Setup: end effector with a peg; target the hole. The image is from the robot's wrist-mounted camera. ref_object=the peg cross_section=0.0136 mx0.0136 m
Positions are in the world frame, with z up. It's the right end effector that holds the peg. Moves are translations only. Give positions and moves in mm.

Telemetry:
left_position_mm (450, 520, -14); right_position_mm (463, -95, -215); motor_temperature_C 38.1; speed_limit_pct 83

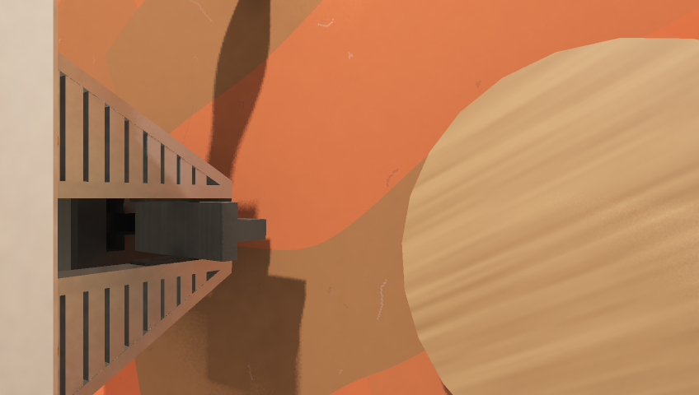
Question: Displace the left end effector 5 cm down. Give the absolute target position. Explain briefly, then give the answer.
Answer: Now at (450, 520, -14)
Move by (0, 0, -50)
x: 450 + 0 = 450
y: 520 + 0 = 520
z: -14 - 50 = -64
=> (450, 520, -64)
